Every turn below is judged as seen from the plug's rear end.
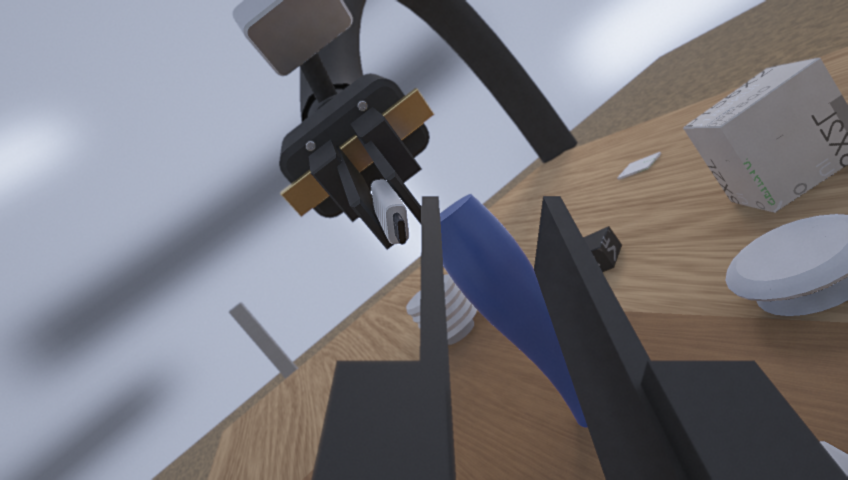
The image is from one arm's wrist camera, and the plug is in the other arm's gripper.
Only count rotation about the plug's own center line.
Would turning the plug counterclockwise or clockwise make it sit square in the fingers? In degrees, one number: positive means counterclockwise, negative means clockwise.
-29.8
